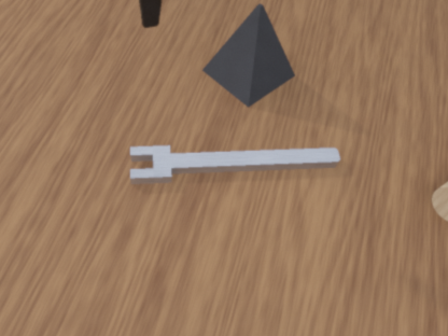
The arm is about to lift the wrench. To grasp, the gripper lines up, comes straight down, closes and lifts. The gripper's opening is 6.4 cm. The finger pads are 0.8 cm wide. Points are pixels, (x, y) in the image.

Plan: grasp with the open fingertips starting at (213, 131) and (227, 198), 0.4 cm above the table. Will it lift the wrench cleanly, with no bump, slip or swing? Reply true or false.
true
